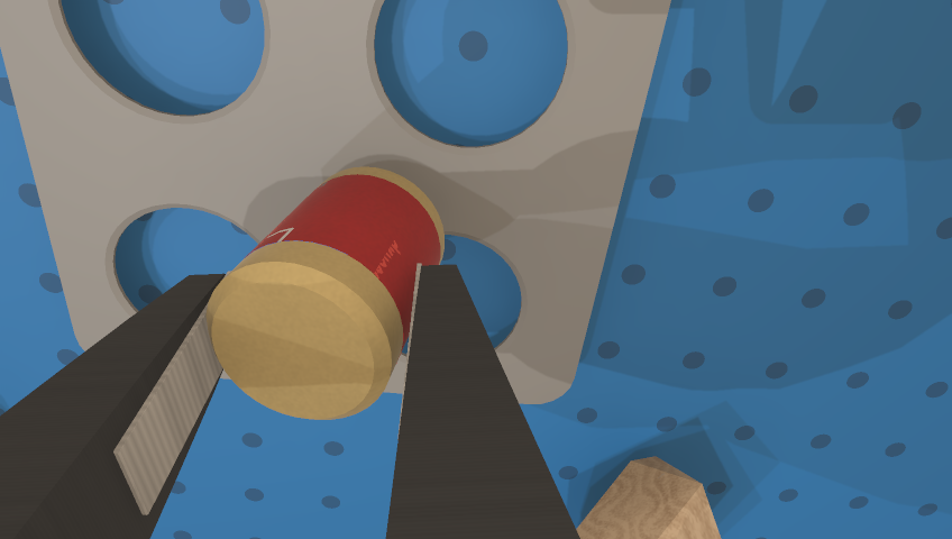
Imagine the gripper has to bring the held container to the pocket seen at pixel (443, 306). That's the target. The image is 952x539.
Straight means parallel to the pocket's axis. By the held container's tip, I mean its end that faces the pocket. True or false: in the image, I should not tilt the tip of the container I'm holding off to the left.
False

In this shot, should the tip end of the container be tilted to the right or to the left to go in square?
It should be tilted to the left.

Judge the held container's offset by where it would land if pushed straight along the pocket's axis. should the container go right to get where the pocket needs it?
yes

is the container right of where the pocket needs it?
no

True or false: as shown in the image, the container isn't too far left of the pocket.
False

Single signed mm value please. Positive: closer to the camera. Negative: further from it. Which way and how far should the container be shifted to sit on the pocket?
-19.9
